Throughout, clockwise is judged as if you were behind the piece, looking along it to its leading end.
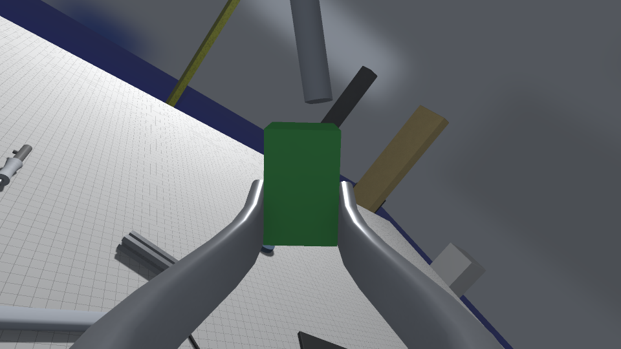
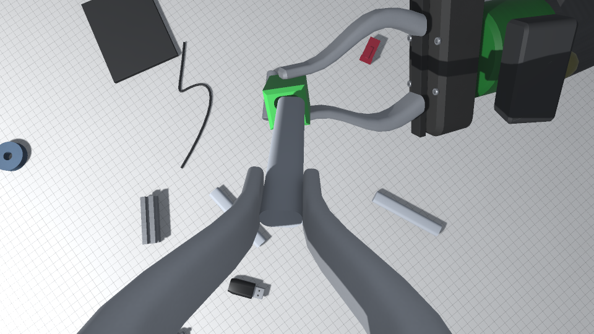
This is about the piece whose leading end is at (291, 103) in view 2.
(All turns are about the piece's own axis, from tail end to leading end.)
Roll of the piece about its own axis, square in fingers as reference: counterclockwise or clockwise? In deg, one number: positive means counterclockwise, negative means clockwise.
0
